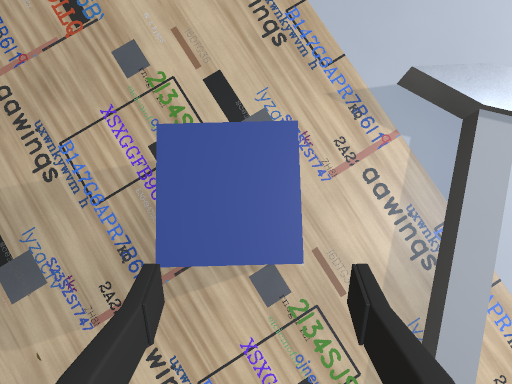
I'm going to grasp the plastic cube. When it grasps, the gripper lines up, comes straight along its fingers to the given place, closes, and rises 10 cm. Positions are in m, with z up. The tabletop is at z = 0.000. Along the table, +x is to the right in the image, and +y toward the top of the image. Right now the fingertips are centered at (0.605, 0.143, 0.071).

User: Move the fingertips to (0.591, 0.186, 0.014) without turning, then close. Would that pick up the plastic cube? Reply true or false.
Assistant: true
